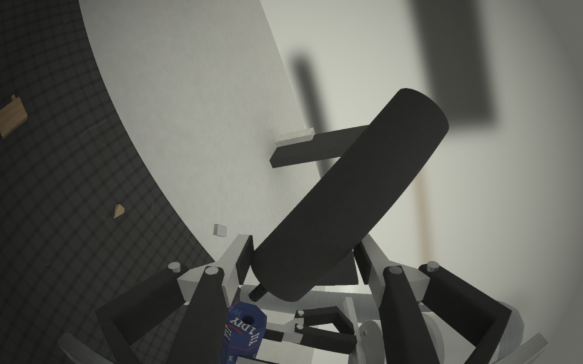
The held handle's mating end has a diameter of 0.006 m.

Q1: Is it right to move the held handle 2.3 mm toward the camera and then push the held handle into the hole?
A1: Not yet. Tilt the held handle's rear end 24.9 degrees left, pivoting on its tip. Then make that move, and push it straight in.
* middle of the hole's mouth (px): (247, 319)
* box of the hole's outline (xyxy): [241, 314, 254, 324]
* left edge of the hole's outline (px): (241, 318)
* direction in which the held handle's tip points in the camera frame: [-0.65, 0.75, 0.15]
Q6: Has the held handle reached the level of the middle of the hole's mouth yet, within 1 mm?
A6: no
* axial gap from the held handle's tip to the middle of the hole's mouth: 16.3 mm
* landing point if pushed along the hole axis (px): (248, 316)
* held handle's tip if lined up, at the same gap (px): (252, 300)
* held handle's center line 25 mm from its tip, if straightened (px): (262, 260)
